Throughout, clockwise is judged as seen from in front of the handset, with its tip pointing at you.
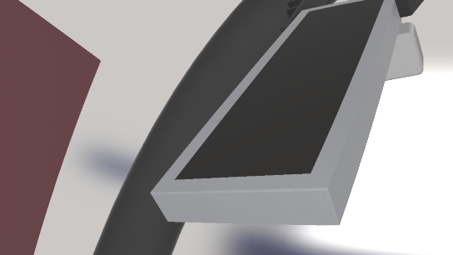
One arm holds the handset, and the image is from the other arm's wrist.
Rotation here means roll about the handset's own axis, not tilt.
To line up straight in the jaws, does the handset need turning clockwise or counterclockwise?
counterclockwise
